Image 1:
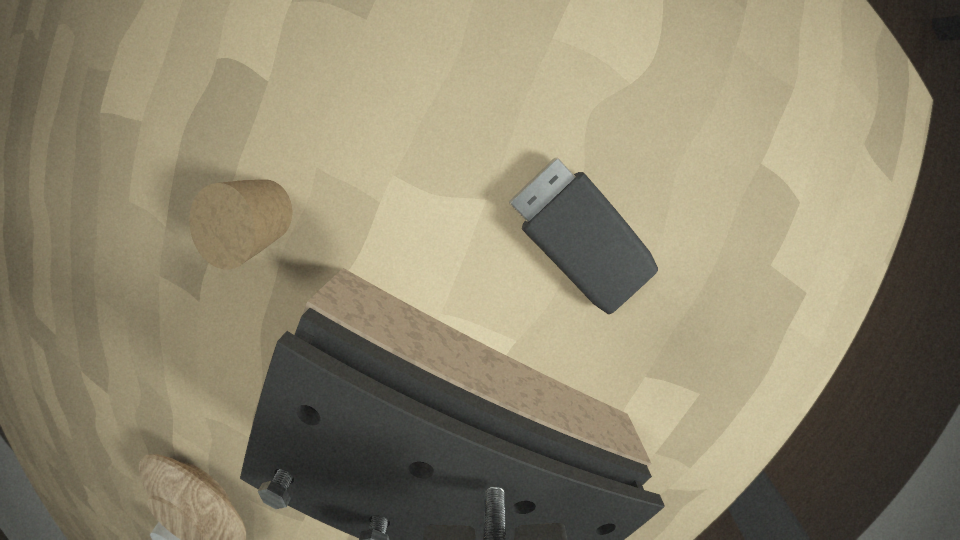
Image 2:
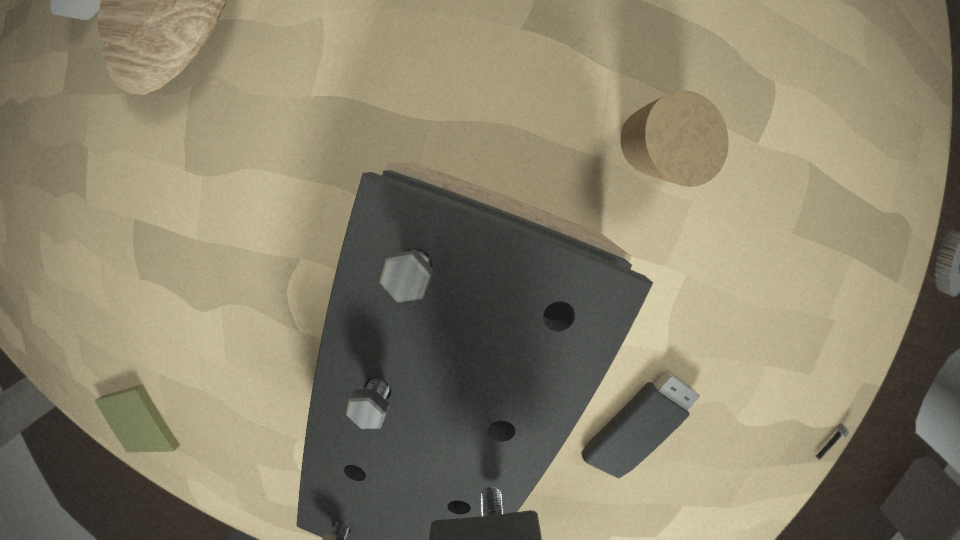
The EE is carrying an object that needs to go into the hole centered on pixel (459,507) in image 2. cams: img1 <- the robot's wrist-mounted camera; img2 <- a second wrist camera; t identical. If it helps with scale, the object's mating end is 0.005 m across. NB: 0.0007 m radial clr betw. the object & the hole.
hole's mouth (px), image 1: (524, 507)
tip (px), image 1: (494, 492)
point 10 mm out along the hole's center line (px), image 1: (526, 536)
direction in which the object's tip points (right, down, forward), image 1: [0.03, -0.24, 0.97]
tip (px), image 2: (491, 492)
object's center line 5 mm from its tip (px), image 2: (491, 507)
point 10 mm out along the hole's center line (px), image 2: (455, 536)
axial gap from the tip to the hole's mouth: 2.5 mm
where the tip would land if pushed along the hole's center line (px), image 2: (491, 485)
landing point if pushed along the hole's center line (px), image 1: (494, 485)

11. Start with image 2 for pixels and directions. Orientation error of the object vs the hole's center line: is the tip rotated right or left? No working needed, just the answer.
left

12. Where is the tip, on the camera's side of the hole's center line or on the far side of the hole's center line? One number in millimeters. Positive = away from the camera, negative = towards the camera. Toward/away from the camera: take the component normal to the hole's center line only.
-10.4

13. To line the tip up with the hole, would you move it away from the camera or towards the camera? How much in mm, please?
away, 10.4 mm

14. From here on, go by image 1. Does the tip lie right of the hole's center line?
no

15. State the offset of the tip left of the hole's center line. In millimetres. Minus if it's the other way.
7.4
